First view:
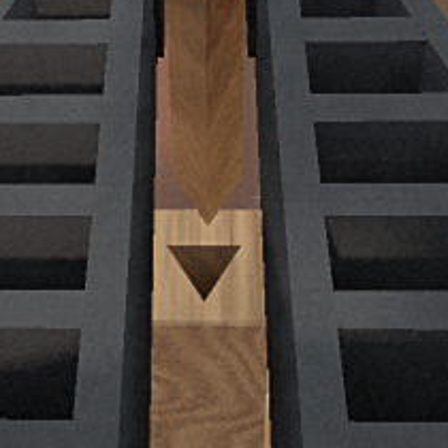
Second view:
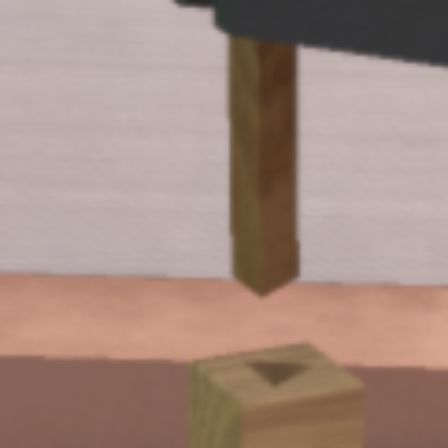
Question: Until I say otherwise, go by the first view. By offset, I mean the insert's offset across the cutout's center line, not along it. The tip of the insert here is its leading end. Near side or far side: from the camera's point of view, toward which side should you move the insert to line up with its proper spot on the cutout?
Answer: Near side
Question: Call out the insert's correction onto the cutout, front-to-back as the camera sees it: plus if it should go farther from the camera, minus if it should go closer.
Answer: -1.7 mm
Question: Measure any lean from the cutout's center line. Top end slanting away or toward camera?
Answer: away
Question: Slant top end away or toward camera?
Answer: toward
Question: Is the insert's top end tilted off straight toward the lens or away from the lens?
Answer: Away from the lens, 1.7 degrees.
